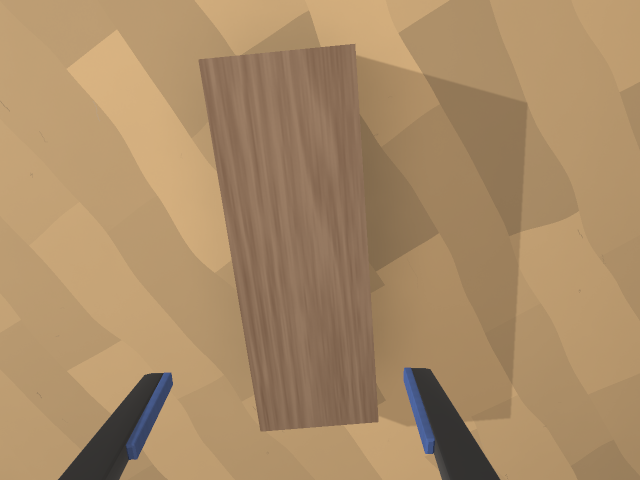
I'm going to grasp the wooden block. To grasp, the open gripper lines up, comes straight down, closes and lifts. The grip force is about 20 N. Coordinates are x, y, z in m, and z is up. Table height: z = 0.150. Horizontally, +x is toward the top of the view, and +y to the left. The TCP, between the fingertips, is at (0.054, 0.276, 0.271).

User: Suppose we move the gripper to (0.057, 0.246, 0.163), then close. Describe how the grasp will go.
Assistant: A finger hits the wooden block on the way in.
